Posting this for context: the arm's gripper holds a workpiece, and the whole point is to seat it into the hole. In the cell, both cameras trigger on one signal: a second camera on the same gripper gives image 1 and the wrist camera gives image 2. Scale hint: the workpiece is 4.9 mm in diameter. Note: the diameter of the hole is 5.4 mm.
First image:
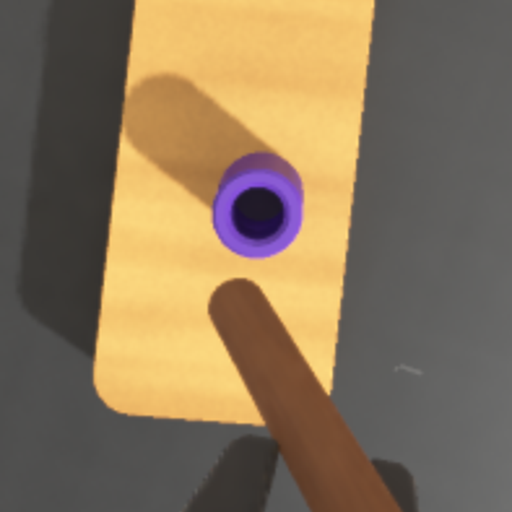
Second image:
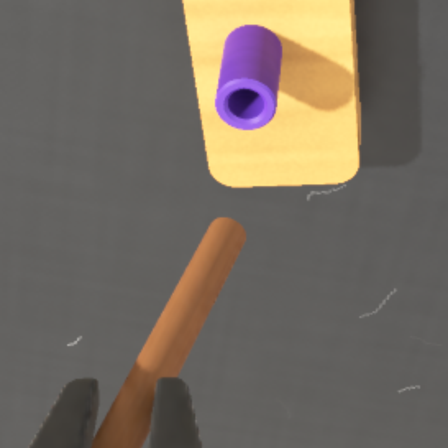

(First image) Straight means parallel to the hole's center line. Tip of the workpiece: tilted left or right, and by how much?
Left by 11.3°
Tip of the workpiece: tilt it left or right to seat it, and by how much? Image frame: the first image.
Right by 11.3°
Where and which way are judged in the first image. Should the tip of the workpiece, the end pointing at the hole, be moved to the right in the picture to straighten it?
Yes
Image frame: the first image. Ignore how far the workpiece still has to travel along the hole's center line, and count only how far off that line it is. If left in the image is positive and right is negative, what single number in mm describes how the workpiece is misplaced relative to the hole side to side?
+0.9 mm
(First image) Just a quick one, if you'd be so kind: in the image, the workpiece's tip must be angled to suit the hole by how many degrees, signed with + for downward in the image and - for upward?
+6.5°
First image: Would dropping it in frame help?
No
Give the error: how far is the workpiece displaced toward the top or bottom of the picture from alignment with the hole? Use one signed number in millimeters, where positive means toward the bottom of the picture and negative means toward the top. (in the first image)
+3.2 mm
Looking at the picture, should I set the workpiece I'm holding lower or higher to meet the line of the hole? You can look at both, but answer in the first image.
higher
